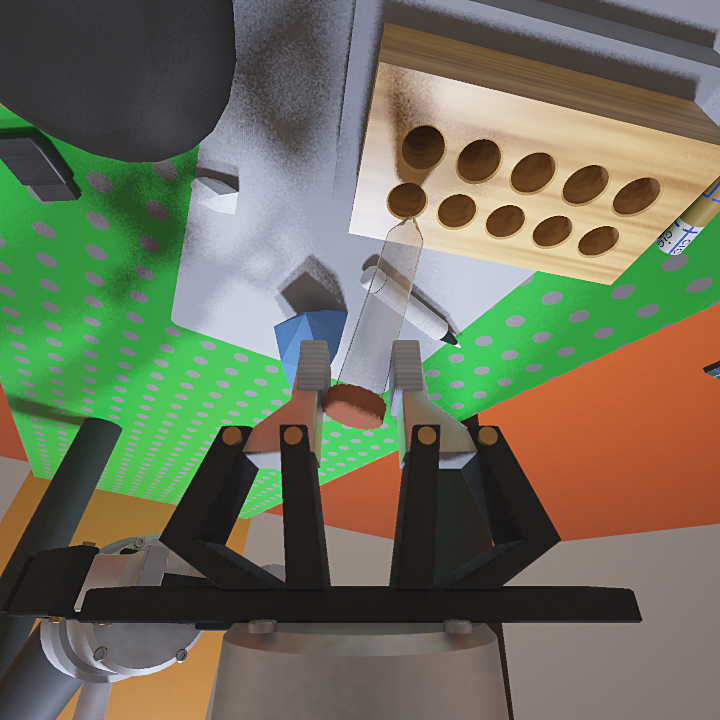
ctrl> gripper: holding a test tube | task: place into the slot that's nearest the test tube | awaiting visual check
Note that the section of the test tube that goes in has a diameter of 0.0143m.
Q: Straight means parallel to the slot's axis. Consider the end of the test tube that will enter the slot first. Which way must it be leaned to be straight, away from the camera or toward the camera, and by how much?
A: Away from the camera, 2°
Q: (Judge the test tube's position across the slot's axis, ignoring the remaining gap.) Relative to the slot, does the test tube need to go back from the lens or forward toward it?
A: Forward toward the lens, 1.4 mm.
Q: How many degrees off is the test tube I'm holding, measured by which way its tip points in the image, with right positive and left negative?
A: 11°
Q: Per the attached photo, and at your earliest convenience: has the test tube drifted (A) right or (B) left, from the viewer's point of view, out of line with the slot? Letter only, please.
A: A
